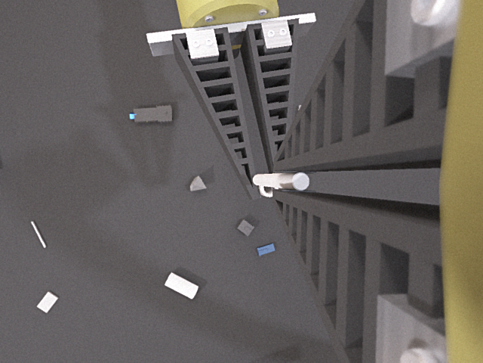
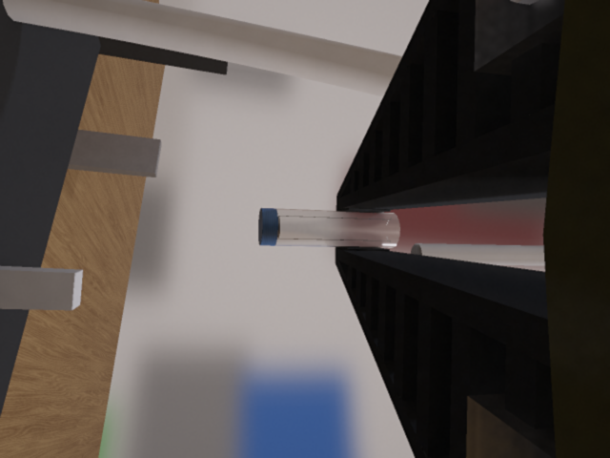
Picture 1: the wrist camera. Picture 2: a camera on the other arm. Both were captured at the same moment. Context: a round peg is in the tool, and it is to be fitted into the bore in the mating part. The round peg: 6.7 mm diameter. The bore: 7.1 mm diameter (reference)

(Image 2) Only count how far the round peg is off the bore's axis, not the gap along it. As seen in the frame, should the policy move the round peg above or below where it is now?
Above
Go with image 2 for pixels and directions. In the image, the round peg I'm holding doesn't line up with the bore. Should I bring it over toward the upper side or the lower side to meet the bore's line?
upper
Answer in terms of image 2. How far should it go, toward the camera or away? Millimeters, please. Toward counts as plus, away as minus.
-6 mm
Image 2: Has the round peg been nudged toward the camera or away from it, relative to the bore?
Toward it
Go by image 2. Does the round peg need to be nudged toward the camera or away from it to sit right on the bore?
Away from it
